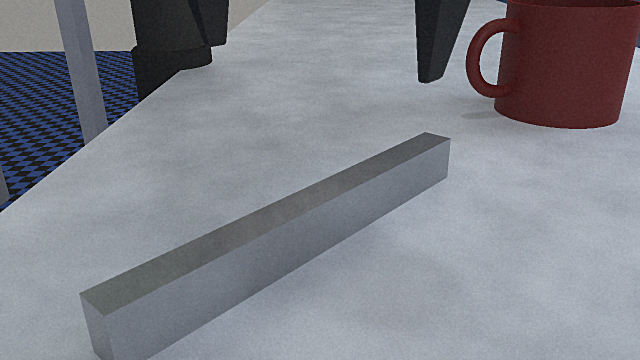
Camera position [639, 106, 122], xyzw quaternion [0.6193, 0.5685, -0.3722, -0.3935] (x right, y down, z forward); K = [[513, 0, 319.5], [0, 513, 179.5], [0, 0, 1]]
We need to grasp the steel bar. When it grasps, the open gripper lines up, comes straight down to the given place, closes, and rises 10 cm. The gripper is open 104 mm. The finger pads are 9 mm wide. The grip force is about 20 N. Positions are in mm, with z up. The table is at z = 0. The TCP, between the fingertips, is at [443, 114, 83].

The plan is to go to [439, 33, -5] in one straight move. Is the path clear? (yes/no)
no
